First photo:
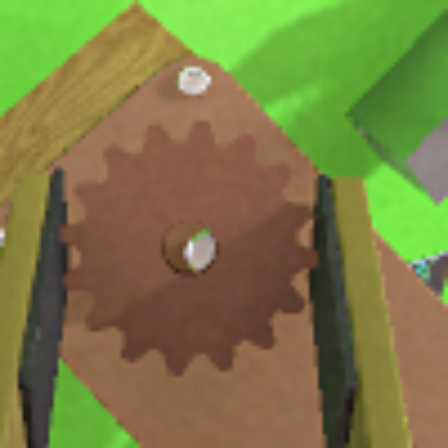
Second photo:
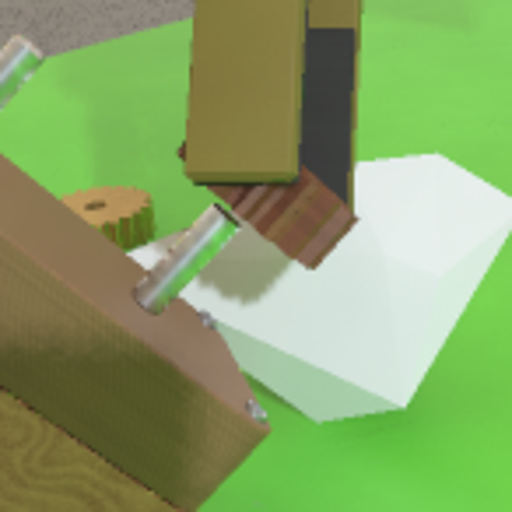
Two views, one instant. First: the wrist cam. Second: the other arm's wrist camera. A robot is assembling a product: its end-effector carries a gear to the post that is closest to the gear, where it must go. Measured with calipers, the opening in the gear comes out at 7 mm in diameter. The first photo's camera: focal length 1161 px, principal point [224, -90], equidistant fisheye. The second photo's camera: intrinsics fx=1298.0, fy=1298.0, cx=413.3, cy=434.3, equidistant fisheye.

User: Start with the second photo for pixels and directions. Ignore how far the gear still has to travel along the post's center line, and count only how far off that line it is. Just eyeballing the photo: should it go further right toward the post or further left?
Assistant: It should go further left.
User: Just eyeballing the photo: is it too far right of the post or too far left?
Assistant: It's too far right.
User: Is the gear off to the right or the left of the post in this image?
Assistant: The right
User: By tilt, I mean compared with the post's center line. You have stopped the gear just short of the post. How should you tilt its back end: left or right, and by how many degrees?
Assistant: Right, 2°
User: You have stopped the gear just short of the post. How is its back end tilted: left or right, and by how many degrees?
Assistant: Left, 2°
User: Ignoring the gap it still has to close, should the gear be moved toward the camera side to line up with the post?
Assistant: Yes
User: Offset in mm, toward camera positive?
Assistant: -3 mm
